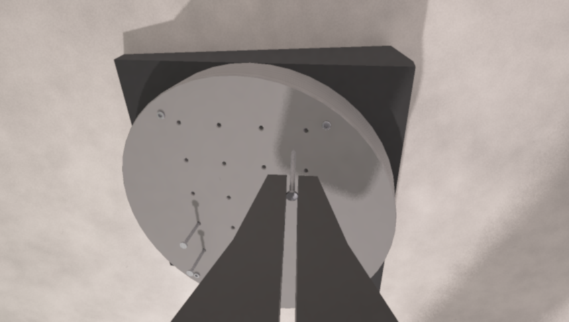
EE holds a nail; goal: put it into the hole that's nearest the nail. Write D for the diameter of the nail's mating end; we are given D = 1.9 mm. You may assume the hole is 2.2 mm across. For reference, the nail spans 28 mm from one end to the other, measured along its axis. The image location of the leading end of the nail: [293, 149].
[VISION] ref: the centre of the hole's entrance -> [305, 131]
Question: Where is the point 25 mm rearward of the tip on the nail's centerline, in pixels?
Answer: [292, 190]

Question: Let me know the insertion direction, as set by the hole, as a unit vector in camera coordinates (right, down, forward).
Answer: [0.22, -0.49, 0.84]

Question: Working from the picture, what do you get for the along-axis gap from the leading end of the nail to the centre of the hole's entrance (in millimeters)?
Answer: 17 mm

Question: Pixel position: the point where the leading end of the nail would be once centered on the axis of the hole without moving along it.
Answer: [298, 147]

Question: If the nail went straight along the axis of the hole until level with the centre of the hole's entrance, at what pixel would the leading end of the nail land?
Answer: [301, 132]

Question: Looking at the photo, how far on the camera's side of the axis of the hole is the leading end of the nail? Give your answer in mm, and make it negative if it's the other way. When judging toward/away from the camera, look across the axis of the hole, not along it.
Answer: -1

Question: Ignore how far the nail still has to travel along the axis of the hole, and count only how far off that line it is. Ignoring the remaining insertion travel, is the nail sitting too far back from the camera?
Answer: Yes.

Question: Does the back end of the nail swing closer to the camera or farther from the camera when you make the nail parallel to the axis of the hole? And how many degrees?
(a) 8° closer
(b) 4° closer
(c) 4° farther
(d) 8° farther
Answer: b

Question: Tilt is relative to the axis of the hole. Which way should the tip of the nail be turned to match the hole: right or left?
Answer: Right

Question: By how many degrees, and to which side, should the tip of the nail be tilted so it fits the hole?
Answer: 12° to the right
